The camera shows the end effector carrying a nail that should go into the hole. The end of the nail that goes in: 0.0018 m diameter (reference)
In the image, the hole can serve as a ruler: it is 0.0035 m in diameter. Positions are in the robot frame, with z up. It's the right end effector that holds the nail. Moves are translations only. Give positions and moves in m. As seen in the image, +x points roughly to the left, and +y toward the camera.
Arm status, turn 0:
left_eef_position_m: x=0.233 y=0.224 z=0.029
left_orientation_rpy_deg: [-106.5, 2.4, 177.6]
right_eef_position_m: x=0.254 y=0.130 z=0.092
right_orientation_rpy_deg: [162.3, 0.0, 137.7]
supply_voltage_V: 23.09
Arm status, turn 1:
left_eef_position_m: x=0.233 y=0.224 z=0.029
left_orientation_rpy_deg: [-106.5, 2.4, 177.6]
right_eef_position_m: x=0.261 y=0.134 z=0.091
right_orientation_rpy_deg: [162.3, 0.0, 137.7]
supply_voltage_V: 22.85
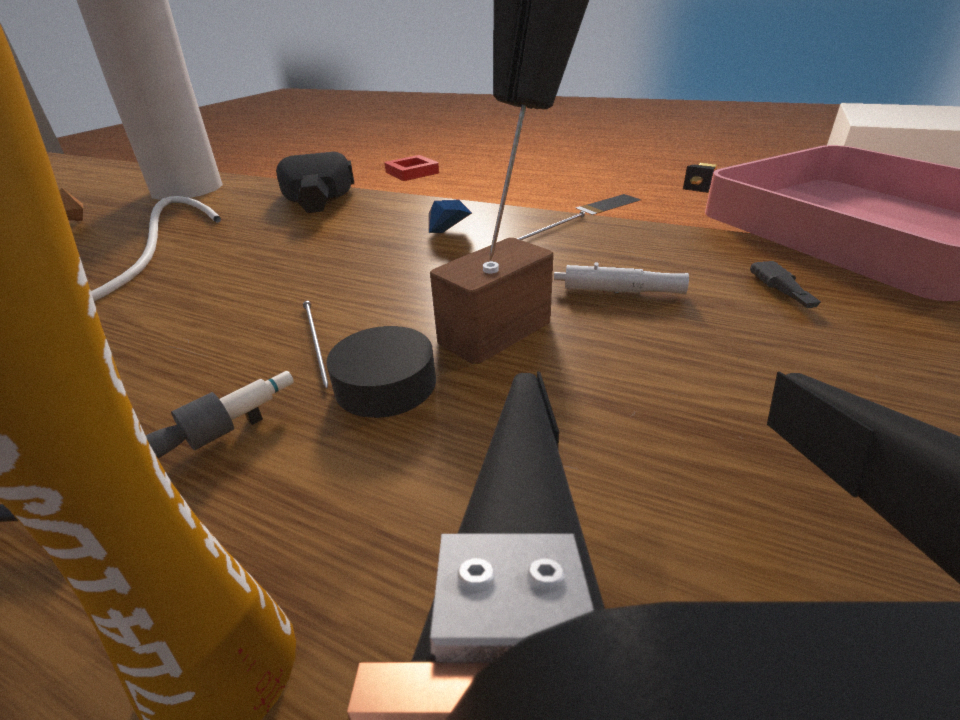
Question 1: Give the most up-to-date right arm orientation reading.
[162.3, 0.0, 137.7]

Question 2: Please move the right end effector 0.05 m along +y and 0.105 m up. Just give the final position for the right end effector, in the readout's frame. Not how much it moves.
x=0.261 y=0.184 z=0.196

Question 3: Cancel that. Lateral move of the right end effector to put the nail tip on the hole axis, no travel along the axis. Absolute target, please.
x=0.261 y=0.132 z=0.091
